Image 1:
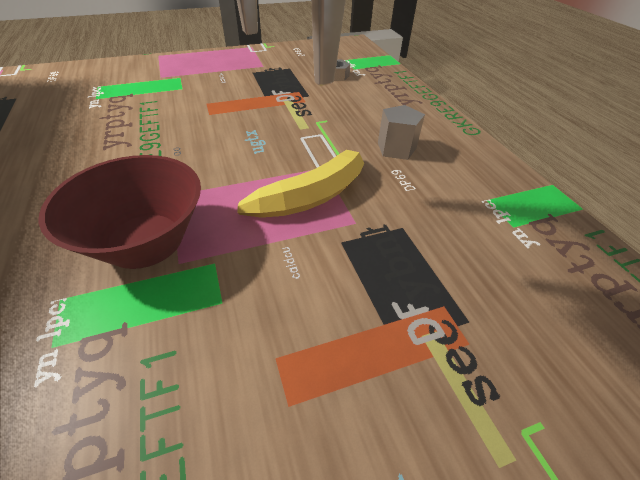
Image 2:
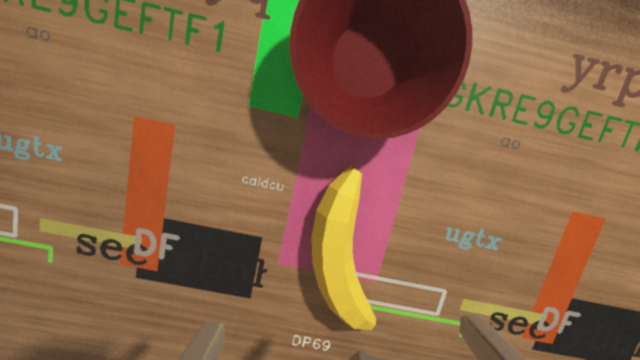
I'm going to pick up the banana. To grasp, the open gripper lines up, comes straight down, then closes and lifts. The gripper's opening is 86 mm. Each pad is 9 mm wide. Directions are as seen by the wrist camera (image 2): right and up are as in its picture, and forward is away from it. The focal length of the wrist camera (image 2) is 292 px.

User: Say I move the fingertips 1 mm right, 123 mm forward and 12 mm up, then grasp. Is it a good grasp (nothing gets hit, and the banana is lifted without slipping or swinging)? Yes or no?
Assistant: Yes

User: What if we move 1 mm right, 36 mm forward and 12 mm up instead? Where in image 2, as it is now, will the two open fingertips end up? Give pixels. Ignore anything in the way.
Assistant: [251, 268] and [427, 264]

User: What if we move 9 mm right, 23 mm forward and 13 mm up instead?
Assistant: [261, 273] and [454, 269]

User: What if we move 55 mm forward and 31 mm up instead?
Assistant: [257, 221] and [412, 218]

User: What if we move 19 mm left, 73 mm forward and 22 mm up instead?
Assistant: [231, 232] and [372, 229]

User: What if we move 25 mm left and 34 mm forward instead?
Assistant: [195, 294] and [374, 289]

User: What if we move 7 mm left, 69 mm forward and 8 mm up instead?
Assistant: [250, 257] and [393, 254]

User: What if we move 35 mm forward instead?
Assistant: [248, 292] and [425, 288]
